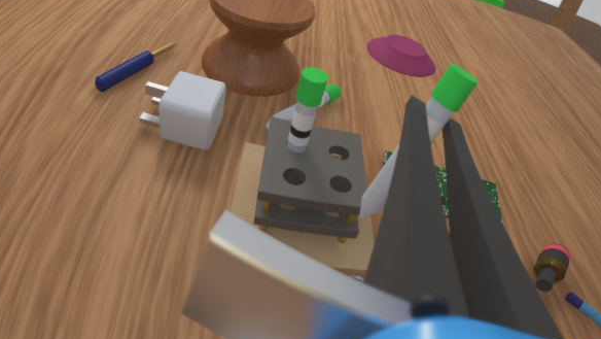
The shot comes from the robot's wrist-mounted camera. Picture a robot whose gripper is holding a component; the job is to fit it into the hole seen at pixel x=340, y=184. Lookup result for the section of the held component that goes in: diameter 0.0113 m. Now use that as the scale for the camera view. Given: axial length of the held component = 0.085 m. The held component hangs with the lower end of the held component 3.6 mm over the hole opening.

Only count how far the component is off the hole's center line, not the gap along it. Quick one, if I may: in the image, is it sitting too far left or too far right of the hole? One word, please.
right

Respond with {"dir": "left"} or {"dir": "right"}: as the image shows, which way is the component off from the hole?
{"dir": "right"}

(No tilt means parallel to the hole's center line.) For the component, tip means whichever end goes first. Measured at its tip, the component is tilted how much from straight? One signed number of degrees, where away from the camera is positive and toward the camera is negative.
-12°

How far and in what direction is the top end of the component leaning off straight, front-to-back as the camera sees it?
12° away from the camera

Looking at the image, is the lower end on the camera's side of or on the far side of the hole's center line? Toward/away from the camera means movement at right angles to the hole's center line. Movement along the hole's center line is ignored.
camera's side

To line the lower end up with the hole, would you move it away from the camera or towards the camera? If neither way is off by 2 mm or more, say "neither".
away

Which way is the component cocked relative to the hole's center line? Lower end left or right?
left

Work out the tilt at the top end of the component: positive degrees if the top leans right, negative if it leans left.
+11°
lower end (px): (362, 216)
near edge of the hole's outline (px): (337, 191)
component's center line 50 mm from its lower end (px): (418, 138)
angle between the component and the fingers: 90 deg
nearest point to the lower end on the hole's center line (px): (342, 179)
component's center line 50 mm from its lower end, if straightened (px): (395, 140)
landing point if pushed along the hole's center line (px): (360, 220)
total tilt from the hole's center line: 16 deg
